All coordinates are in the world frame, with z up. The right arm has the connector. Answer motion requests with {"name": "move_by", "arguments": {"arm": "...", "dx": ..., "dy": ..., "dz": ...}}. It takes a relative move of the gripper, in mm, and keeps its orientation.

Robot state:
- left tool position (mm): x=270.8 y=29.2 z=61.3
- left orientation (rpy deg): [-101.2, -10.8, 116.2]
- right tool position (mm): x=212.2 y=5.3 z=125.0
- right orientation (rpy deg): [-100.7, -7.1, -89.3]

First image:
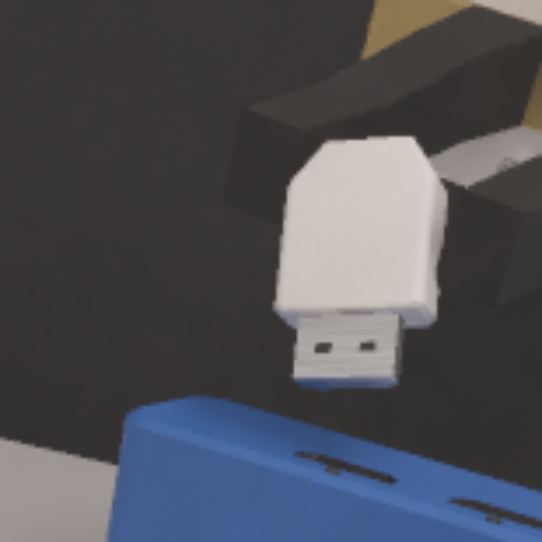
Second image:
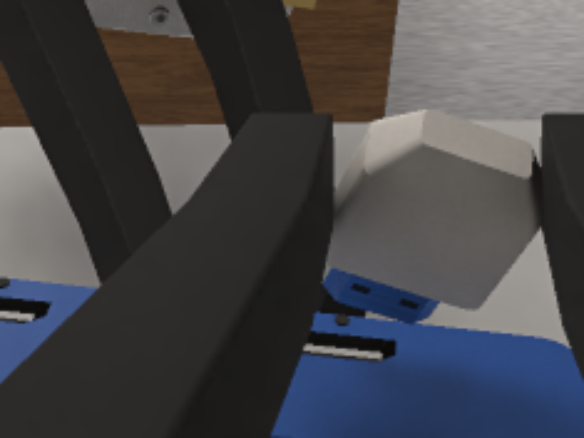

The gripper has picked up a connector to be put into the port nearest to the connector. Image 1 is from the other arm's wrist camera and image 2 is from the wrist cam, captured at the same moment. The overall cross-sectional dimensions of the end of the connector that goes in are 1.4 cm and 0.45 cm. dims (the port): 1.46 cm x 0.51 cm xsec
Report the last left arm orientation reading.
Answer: [-101.2, -10.8, 116.2]
